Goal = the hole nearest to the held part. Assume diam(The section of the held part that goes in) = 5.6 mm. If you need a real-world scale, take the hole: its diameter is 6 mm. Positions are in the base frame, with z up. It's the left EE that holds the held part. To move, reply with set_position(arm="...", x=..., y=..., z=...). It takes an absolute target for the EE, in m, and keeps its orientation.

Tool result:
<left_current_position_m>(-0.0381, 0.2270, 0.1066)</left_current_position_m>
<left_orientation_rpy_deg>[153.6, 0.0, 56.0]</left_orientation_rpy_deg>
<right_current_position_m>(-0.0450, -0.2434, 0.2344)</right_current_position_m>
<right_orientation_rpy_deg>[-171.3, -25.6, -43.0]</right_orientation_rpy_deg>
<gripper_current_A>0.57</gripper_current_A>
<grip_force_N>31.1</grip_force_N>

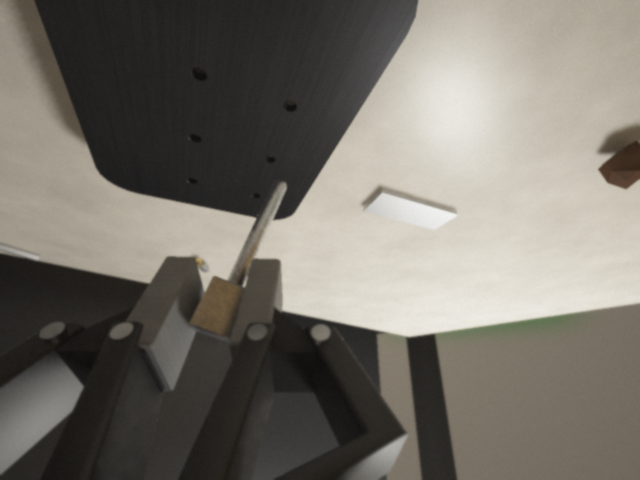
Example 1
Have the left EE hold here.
set_position(arm="left", x=-0.0381, y=0.2270, z=0.1066)
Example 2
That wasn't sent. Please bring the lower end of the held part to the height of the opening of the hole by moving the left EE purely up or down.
set_position(arm="left", x=-0.0381, y=0.2270, z=0.0630)
